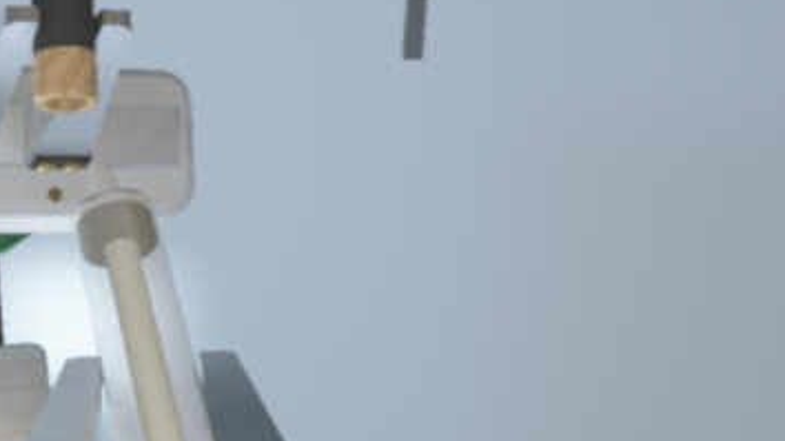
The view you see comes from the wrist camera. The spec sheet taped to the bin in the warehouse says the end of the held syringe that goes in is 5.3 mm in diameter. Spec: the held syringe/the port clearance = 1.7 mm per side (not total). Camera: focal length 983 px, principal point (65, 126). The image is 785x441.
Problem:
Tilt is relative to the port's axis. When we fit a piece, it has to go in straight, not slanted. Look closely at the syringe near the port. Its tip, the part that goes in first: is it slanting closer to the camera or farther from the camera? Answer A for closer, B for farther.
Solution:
B

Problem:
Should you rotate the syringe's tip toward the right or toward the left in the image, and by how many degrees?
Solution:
Toward the right, 8°

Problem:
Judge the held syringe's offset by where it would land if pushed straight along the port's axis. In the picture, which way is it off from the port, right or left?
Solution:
right
